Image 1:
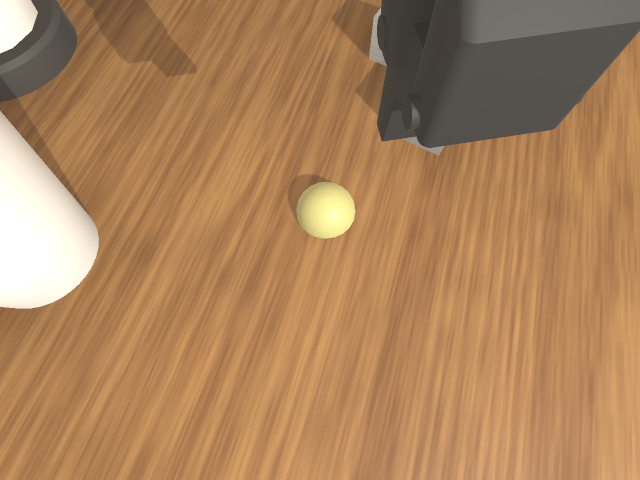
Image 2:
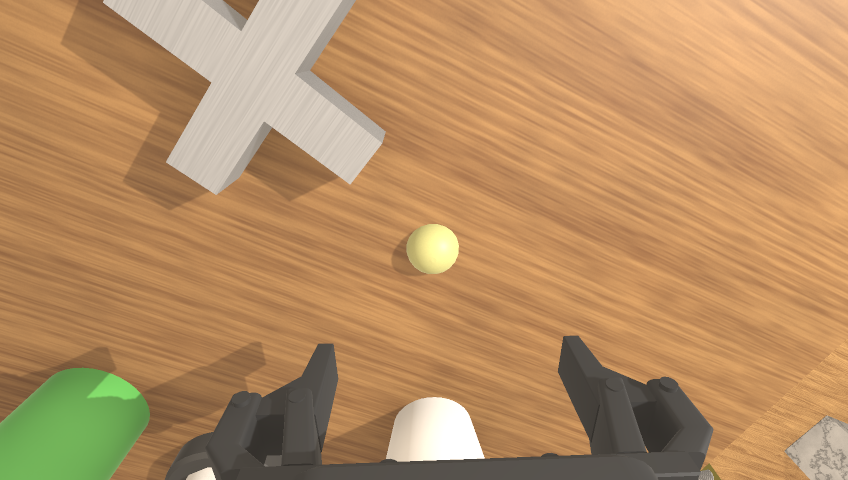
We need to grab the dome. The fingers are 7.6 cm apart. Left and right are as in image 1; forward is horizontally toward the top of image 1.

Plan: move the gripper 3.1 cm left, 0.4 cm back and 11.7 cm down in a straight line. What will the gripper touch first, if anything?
The table
